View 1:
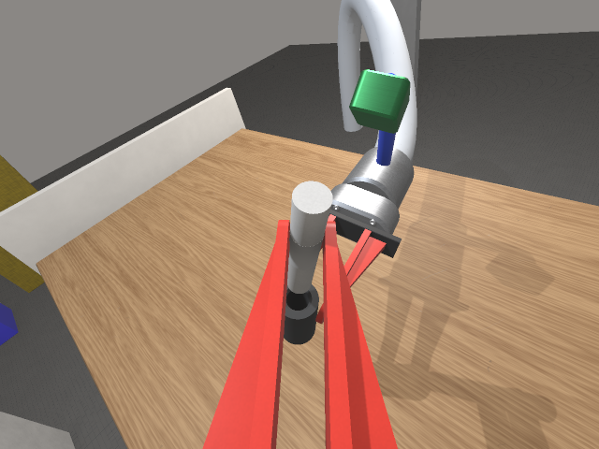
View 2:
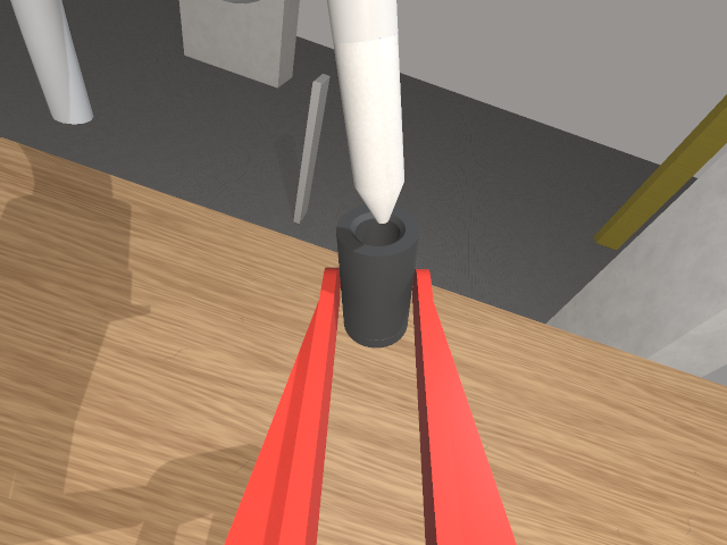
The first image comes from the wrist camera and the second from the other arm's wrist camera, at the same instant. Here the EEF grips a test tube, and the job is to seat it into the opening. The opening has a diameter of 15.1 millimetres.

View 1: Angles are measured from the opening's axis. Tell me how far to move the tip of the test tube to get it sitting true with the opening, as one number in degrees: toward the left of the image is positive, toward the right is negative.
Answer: -3°

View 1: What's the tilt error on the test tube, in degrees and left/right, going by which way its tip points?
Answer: 3° left

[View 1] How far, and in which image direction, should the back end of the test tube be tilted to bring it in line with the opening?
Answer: 3° to the left

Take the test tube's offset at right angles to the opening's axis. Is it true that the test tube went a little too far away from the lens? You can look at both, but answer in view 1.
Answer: Yes

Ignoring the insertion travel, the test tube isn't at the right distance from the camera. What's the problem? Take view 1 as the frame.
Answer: It's too far from the camera.

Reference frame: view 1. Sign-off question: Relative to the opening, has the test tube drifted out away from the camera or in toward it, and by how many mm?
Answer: Out away from the camera, 3.5 mm

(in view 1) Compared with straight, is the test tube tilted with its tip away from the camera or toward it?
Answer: It's tilted with its tip away from the camera.

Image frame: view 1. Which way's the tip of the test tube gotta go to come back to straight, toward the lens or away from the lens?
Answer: Toward
